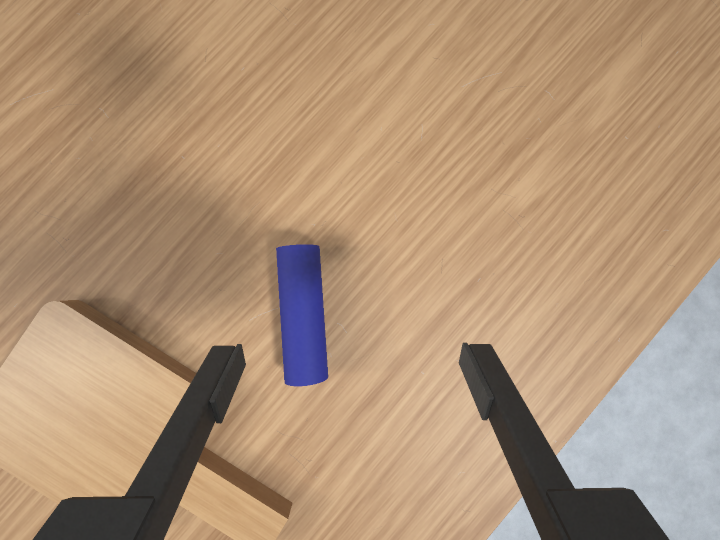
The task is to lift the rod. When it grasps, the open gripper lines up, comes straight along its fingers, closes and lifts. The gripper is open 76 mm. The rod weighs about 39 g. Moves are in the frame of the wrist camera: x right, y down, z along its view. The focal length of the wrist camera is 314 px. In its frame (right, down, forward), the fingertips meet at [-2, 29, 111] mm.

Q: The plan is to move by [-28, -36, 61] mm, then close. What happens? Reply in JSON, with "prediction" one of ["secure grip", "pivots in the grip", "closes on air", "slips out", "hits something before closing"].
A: {"prediction": "closes on air"}

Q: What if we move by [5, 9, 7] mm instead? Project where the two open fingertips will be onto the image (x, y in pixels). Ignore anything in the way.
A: [265, 373] and [467, 371]

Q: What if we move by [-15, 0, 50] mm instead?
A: [251, 327] and [400, 327]

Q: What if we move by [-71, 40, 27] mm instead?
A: [105, 429] and [280, 426]

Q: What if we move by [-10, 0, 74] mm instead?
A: [273, 320] and [403, 319]
